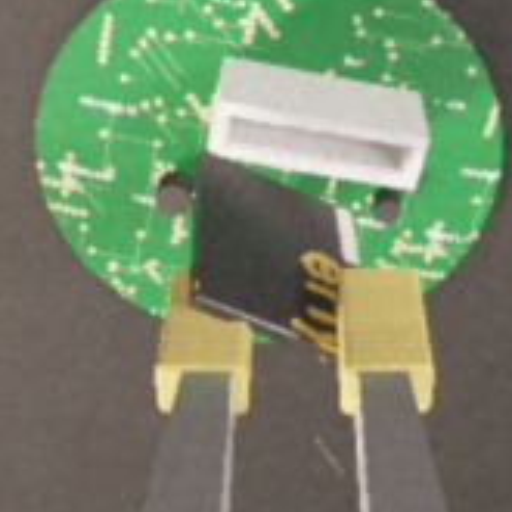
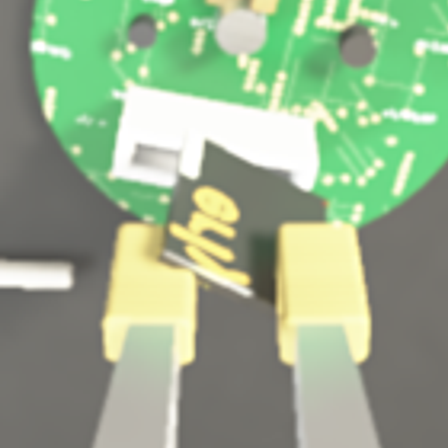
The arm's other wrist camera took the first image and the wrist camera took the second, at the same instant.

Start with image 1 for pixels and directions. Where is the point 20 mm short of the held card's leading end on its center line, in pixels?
(279, 274)
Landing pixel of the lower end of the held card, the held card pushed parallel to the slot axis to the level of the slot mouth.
(274, 165)
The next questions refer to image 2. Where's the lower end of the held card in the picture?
(256, 168)
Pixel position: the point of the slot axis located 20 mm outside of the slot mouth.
(212, 244)
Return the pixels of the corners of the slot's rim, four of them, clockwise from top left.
(134, 142), (299, 172), (293, 194), (129, 165)
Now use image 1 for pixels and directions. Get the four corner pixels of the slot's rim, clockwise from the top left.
(231, 117), (410, 149), (402, 174), (225, 142)
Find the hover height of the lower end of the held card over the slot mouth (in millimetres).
5.1 mm
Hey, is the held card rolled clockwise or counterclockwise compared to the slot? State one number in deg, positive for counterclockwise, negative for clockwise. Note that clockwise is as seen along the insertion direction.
-18
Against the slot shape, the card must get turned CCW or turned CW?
CCW
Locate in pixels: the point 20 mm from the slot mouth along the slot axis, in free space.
(320, 228)
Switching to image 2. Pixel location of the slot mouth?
(214, 169)
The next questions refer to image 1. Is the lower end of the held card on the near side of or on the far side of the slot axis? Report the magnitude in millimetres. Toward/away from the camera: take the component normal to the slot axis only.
far side, 3.3 mm
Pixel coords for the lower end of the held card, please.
(273, 185)
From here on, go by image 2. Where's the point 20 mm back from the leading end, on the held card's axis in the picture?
(250, 244)
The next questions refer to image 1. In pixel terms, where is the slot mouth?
(318, 146)
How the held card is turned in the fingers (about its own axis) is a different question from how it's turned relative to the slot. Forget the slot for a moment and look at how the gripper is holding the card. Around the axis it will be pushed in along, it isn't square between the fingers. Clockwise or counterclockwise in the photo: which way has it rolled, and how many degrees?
clockwise, 30 degrees
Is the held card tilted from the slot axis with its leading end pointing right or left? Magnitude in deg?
left, 3°
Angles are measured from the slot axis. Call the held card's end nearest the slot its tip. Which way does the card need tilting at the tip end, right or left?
Right
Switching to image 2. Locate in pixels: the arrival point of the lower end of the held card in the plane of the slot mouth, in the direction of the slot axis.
(255, 151)
